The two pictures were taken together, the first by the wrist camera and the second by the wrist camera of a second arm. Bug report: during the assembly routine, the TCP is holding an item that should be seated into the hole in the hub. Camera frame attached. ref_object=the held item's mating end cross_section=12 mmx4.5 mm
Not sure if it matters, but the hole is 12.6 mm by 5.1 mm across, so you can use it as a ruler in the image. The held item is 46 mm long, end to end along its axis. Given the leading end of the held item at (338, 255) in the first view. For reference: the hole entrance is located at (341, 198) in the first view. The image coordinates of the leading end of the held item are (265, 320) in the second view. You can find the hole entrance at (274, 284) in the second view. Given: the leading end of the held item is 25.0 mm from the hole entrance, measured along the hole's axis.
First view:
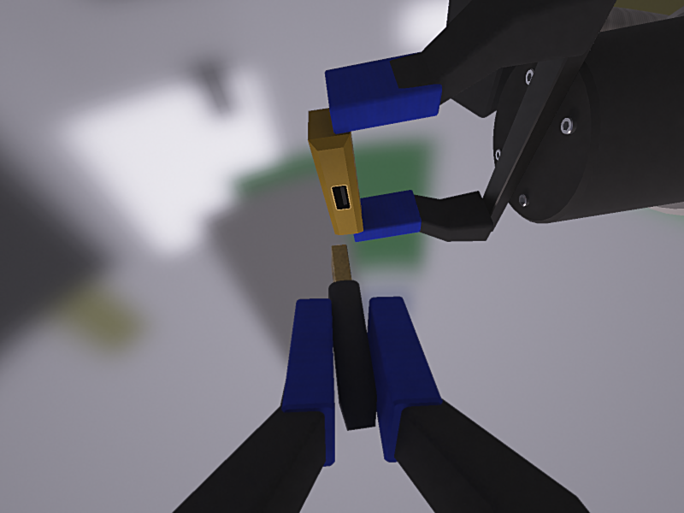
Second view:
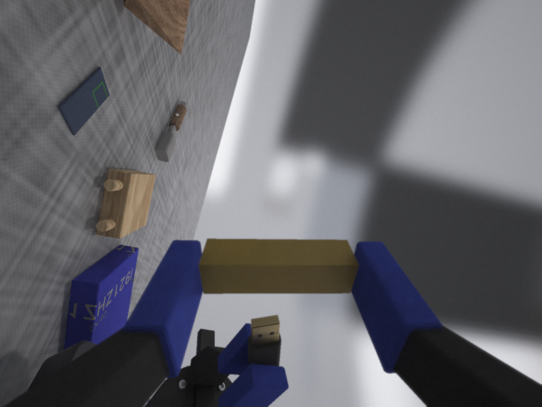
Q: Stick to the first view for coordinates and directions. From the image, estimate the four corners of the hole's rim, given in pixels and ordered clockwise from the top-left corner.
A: (331, 186), (346, 185), (350, 208), (337, 209)
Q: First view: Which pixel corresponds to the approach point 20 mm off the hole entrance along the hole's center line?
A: (343, 245)
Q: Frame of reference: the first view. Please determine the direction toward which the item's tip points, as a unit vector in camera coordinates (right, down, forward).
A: [-0.12, -0.85, 0.51]
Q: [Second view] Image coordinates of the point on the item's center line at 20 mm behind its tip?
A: (264, 349)
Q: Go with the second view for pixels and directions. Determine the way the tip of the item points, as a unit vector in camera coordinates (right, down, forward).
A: [0.04, -0.90, -0.44]
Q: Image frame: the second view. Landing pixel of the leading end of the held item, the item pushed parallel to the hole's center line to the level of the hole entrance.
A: (266, 280)
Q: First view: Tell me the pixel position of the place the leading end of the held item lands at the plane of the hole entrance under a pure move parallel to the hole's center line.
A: (336, 192)
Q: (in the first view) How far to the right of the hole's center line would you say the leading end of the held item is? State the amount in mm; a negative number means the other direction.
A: -2
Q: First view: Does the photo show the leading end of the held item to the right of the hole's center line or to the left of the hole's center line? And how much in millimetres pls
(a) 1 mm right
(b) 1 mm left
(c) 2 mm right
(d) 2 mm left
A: d
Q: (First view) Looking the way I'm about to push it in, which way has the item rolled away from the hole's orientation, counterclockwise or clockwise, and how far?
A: Clockwise, 10°.
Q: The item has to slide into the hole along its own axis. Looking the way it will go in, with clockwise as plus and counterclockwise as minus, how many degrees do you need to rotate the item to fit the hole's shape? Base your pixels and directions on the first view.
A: -10°
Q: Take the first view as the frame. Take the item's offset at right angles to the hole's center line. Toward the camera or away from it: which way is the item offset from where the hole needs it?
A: Toward
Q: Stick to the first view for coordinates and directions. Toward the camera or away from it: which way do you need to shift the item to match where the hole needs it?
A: Away
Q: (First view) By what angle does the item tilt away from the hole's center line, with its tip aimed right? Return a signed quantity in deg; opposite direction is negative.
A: -4
